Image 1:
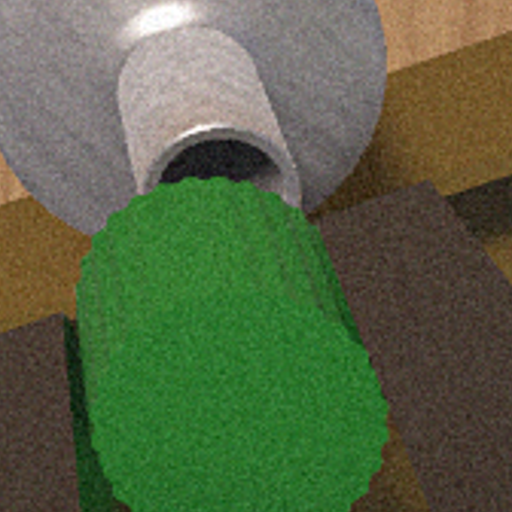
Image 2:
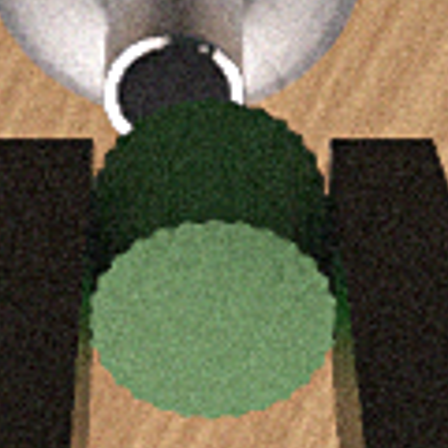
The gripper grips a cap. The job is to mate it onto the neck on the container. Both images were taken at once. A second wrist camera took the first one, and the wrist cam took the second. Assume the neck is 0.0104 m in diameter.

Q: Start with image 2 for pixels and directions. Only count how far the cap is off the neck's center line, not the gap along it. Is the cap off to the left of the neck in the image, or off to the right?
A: It's off to the right.

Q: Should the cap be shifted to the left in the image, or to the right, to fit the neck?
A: It should be shifted to the left.

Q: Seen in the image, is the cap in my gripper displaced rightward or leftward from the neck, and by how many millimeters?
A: Rightward, 2.5 mm
